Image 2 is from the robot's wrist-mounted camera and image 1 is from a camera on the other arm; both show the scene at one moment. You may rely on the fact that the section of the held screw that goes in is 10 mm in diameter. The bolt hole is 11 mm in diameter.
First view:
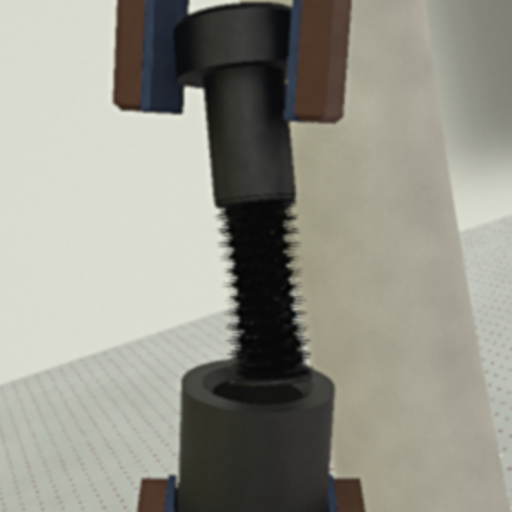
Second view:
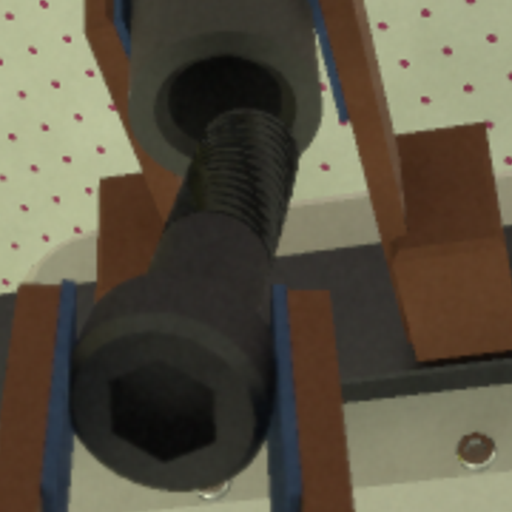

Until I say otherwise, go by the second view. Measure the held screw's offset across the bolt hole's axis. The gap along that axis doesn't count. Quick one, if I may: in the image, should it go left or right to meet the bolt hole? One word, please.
left
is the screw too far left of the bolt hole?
no
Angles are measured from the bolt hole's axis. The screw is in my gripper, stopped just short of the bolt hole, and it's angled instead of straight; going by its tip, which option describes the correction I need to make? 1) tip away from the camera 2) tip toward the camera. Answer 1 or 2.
2
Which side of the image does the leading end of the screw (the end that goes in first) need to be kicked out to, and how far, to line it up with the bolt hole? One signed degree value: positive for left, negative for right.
10°
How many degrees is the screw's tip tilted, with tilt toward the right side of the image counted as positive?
10°
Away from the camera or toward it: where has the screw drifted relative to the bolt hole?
Away from it
